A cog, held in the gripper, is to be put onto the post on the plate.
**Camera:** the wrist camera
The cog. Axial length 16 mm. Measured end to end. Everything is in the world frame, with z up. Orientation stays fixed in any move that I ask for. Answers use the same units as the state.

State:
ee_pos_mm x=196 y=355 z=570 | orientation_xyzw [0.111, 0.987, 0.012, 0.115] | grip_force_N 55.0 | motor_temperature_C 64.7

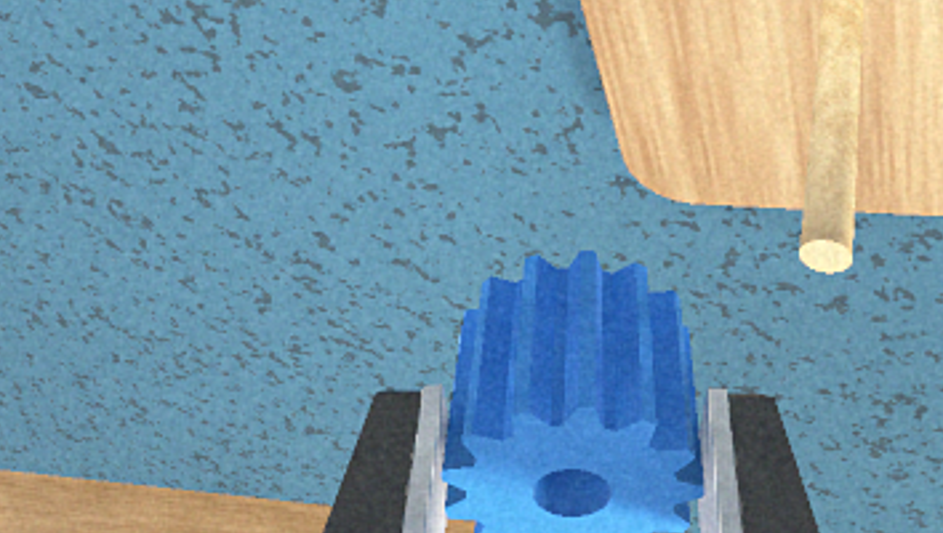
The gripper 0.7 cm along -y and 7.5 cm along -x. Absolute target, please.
x=121 y=348 z=570
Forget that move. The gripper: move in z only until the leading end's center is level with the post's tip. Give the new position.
x=196 y=355 z=548
